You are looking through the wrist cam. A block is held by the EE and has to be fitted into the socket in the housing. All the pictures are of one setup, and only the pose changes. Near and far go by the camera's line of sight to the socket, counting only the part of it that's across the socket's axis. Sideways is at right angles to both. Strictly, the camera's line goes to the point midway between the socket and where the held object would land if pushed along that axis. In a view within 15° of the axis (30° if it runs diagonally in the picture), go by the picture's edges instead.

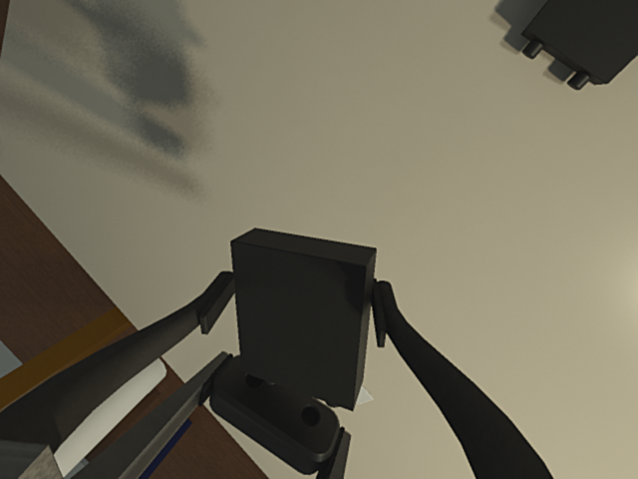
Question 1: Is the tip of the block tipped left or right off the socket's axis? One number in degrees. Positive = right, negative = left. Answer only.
21
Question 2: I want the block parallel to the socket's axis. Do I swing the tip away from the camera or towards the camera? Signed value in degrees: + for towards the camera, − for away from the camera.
-4
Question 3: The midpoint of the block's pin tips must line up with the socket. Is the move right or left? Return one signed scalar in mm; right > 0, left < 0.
-6.1
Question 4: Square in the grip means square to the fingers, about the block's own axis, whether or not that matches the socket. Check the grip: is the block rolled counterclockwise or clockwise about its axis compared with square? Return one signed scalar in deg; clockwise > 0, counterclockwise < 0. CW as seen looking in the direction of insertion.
17
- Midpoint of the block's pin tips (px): (301, 389)
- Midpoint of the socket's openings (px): (282, 396)
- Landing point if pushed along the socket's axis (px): (295, 401)

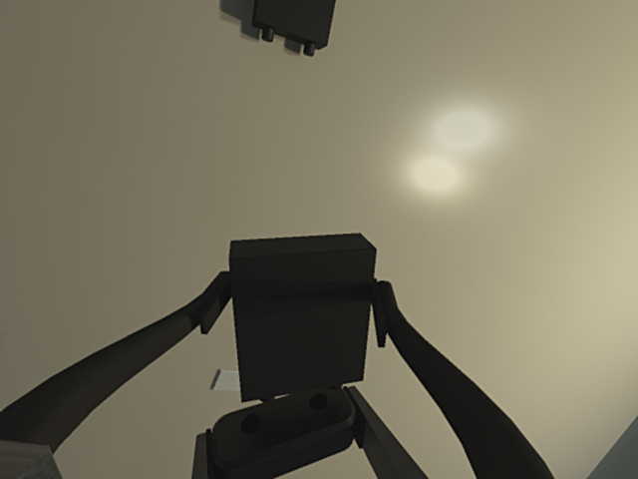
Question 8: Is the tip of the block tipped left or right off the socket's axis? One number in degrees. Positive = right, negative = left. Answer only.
0
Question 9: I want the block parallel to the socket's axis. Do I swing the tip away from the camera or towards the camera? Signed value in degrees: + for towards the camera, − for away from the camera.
0
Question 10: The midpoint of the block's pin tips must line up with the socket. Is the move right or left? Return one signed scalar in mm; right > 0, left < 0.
-6.9
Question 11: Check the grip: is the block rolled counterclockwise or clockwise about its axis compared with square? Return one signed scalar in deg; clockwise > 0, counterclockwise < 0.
-18
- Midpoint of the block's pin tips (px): (301, 389)
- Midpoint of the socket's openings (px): (286, 411)
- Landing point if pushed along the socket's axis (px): (301, 401)

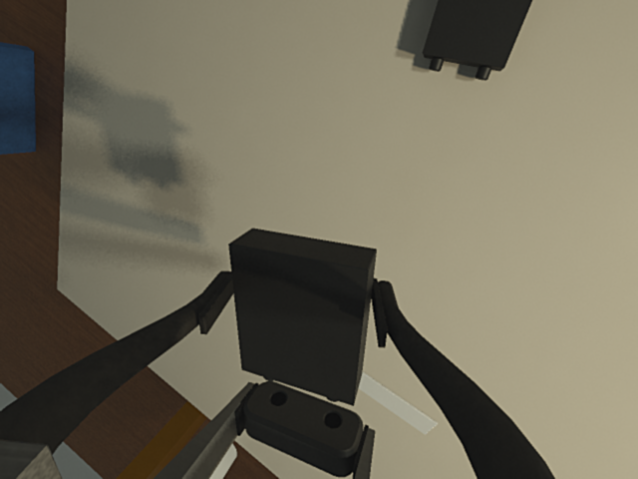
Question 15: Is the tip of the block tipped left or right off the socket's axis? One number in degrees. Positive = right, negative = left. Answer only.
0
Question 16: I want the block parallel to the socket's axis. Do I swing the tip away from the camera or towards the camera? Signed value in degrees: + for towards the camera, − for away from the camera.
2
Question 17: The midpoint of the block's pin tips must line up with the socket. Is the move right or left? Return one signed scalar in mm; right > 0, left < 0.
1.6
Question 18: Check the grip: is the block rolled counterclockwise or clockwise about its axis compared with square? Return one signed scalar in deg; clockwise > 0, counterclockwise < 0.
14
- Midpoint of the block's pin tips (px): (301, 384)
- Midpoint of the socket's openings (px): (304, 408)
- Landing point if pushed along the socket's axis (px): (301, 422)

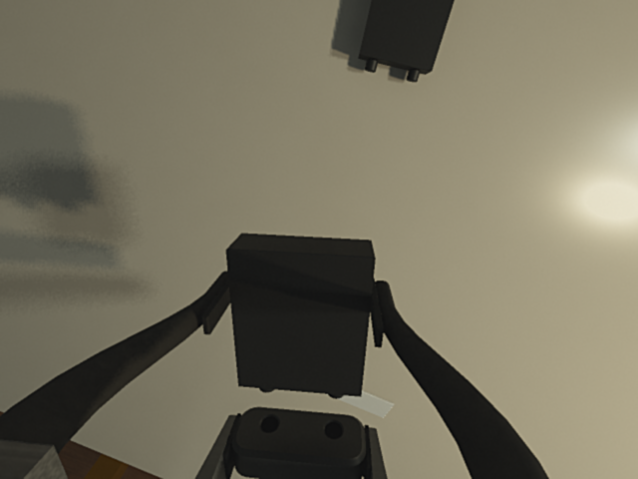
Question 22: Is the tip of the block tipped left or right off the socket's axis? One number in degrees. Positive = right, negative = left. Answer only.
0
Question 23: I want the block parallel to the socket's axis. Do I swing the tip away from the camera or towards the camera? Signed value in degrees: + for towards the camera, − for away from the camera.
0
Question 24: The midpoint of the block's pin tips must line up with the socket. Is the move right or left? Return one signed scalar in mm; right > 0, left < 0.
0.0
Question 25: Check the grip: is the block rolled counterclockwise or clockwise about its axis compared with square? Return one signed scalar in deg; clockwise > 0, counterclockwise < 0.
0
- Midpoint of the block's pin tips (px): (301, 389)
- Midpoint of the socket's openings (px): (301, 426)
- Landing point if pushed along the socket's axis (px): (301, 426)
